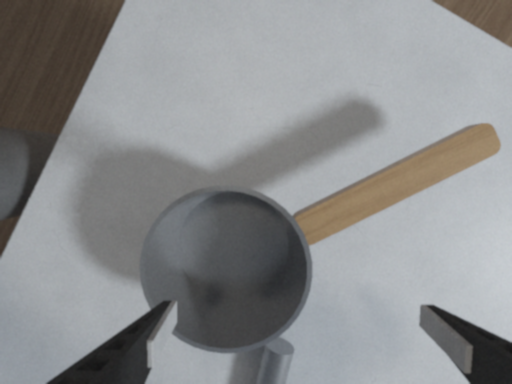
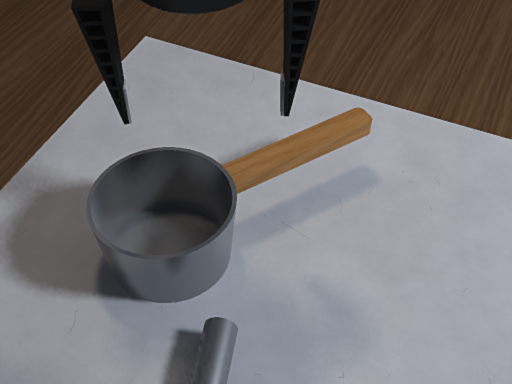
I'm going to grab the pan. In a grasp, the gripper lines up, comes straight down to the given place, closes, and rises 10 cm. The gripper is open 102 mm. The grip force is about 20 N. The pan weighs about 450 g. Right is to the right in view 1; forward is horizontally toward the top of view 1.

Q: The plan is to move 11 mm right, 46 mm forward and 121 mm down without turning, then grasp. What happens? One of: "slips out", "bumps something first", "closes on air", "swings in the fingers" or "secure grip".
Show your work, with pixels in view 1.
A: Open fingertips: (229, 182) and (360, 183)
Their height above the table: 17 mm
Way in: a finger hits the pan at (222, 185).
Answer: bumps something first
